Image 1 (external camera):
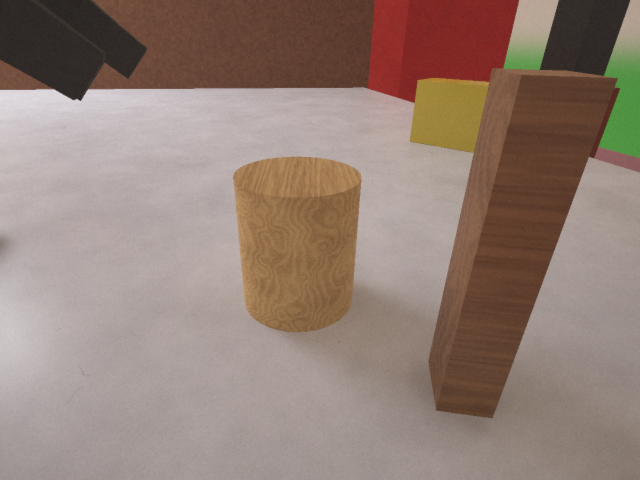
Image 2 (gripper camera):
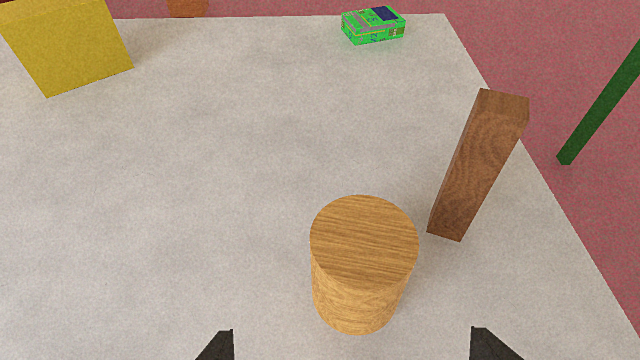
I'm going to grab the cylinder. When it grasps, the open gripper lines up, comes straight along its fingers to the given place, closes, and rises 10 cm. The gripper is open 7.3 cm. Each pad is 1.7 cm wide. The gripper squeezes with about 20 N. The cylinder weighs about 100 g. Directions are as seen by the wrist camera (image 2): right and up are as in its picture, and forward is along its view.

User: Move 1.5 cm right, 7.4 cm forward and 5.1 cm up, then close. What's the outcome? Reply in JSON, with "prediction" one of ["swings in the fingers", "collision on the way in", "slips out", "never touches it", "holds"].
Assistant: {"prediction": "never touches it"}

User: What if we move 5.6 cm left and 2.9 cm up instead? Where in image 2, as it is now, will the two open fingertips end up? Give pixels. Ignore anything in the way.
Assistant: (55, 261) and (290, 259)

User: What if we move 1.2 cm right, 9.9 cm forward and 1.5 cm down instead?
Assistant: (296, 296) and (419, 294)

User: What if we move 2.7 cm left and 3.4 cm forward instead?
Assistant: (188, 312) and (367, 310)

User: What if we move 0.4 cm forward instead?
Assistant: (237, 348) and (464, 345)

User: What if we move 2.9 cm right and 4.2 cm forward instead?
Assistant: (326, 305) and (495, 303)
